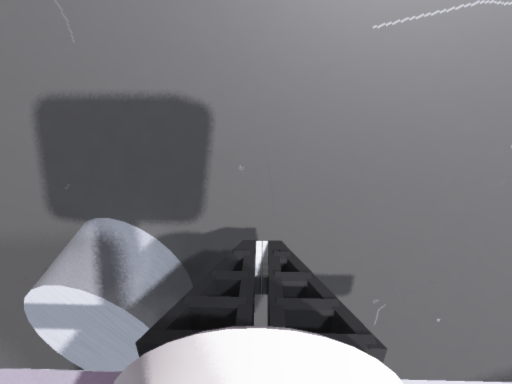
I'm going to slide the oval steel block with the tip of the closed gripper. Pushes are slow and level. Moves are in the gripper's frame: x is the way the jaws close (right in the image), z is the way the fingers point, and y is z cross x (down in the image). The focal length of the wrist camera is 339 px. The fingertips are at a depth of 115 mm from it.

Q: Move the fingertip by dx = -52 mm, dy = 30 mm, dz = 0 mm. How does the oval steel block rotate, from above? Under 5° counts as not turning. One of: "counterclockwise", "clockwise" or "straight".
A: straight

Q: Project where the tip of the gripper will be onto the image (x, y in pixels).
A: [126, 307]

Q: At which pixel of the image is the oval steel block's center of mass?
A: [123, 301]

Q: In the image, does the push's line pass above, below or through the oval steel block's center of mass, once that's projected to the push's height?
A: Through it

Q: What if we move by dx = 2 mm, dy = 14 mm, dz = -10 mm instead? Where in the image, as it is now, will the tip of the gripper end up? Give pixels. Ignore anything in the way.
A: [265, 299]

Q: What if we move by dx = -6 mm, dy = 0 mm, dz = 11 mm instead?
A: [244, 230]

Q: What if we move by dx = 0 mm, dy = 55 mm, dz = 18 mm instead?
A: [260, 317]

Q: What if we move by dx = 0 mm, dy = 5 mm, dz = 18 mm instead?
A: [262, 229]

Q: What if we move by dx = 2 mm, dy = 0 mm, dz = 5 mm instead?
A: [266, 240]

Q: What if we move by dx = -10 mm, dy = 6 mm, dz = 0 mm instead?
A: [233, 261]
